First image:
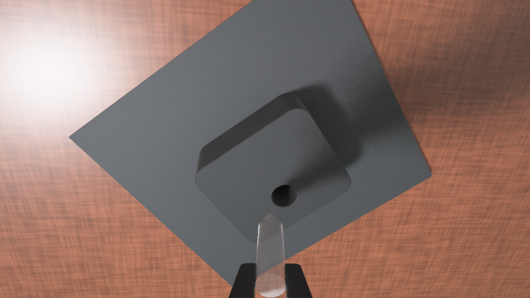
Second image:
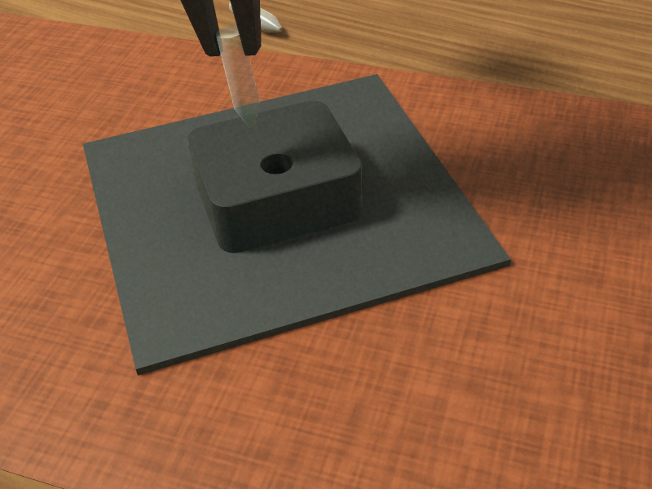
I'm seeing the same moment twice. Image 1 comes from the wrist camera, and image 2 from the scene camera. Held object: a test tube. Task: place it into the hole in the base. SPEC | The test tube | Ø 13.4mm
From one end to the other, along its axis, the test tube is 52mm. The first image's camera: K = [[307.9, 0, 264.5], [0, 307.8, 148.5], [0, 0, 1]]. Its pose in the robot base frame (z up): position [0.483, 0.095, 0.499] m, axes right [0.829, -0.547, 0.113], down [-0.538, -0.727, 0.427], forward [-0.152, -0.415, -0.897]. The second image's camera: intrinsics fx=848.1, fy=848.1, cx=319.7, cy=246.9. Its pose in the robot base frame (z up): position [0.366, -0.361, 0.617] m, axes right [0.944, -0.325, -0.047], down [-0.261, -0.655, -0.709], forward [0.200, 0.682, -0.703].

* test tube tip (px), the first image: (270, 215)
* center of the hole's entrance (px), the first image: (284, 196)
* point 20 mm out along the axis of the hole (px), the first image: (290, 215)
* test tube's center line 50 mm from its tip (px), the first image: (270, 281)
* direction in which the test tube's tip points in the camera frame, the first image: [0.02, -0.37, 0.93]
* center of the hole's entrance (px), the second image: (276, 163)
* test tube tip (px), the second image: (251, 126)
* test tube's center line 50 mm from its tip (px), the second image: (230, 36)
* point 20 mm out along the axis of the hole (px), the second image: (273, 133)
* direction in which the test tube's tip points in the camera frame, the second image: [0.15, 0.77, 0.62]
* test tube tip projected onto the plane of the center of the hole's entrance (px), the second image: (256, 158)
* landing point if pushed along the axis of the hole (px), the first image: (266, 195)
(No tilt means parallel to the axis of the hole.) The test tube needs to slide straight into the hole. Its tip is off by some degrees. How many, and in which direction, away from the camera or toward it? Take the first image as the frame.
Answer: 5.6 degrees, away from the camera.
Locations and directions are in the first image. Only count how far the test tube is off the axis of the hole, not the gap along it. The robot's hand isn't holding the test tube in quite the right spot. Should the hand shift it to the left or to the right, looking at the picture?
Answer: It should shift it to the right.
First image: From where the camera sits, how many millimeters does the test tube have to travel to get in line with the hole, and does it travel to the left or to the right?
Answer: 11.4 mm, to the right
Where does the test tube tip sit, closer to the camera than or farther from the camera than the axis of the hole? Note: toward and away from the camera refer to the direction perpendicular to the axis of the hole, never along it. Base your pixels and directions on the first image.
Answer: closer
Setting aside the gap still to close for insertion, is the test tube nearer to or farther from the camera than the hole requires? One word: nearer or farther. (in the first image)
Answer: nearer
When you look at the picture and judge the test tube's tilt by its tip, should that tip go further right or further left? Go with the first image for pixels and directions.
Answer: The tip should go further left.
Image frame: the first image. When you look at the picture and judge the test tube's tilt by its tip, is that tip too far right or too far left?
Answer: The tip is too far right.
